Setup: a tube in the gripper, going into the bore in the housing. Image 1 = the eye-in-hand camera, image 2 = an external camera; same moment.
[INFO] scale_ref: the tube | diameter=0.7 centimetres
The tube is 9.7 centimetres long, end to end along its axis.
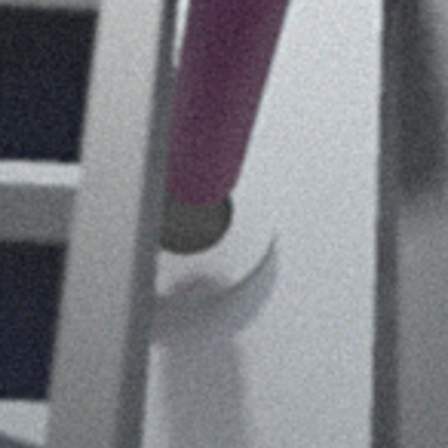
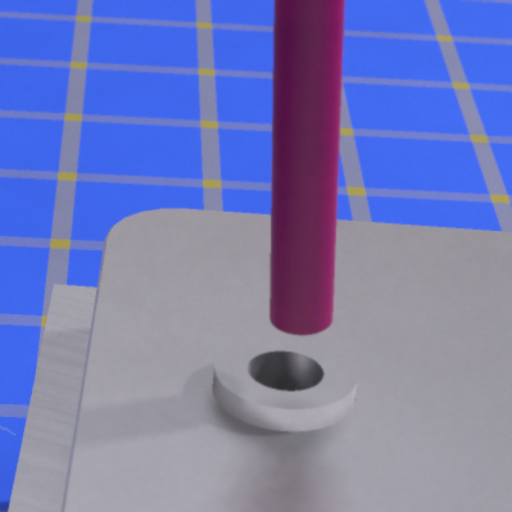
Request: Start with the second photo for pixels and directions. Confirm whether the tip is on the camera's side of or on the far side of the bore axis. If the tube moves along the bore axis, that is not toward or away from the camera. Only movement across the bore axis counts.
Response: Camera's side

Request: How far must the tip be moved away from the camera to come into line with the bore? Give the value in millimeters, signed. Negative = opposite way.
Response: +1

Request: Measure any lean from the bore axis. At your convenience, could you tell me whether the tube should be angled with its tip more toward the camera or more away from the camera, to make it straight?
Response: Toward
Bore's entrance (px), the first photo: (185, 209)
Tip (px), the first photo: (200, 166)
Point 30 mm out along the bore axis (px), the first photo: (196, 51)
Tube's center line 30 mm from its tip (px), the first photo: (232, 30)
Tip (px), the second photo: (301, 317)
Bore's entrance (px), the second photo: (285, 370)
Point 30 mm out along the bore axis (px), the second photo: (311, 128)
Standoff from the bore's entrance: 8 mm
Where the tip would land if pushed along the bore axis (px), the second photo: (294, 375)
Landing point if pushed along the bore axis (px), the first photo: (197, 201)
